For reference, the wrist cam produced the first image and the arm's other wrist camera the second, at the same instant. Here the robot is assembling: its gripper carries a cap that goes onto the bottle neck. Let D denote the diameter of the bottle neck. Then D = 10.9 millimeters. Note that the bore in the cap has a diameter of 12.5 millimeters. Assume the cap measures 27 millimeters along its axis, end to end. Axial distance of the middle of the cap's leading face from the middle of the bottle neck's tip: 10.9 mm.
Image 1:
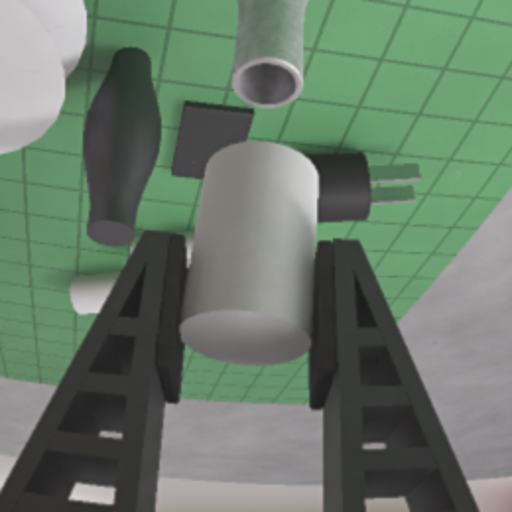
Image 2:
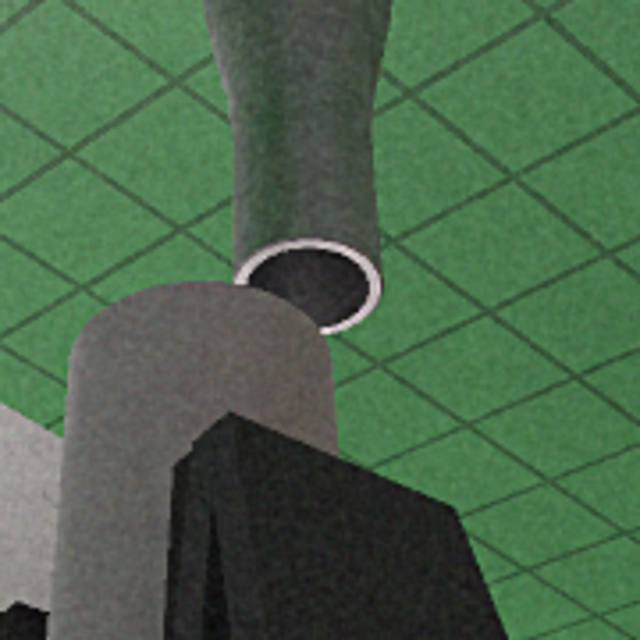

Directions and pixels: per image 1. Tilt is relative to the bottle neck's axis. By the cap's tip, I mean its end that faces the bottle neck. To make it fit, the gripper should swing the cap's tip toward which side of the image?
Left
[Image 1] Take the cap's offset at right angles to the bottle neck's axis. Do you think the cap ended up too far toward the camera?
No
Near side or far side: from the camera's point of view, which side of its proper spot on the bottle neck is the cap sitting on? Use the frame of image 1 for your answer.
Far side
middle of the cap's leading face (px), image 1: (261, 176)
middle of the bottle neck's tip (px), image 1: (267, 84)
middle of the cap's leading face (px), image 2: (200, 366)
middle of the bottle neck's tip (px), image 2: (307, 289)
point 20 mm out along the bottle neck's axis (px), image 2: (316, 534)
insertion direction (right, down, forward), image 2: [0.02, -0.65, 0.76]
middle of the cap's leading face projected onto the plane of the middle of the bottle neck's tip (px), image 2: (204, 242)
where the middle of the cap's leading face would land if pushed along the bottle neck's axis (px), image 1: (265, 123)
